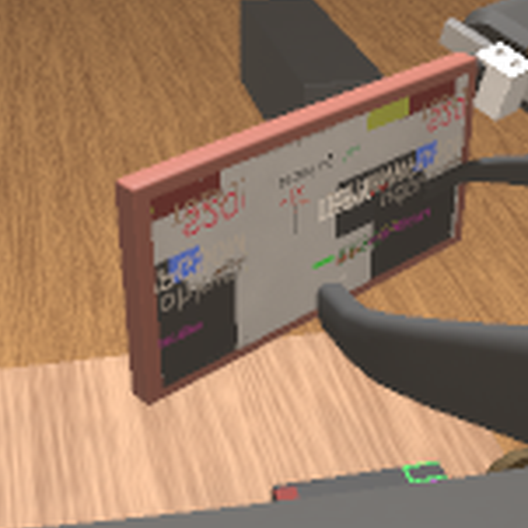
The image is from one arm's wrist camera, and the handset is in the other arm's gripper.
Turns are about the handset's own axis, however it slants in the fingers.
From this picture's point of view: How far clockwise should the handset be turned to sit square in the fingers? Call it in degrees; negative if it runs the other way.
16
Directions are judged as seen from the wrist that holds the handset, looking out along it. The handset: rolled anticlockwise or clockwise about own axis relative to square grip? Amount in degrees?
clockwise, 16°
